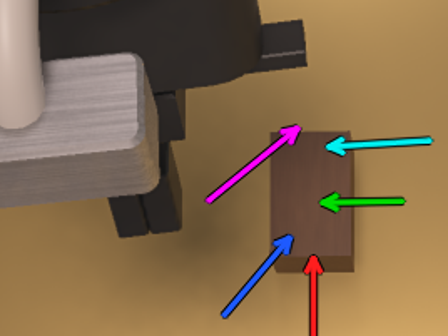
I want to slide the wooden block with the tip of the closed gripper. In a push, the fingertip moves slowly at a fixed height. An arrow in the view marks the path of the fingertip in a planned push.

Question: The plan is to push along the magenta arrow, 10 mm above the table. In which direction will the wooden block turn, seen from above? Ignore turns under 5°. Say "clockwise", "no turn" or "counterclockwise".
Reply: clockwise
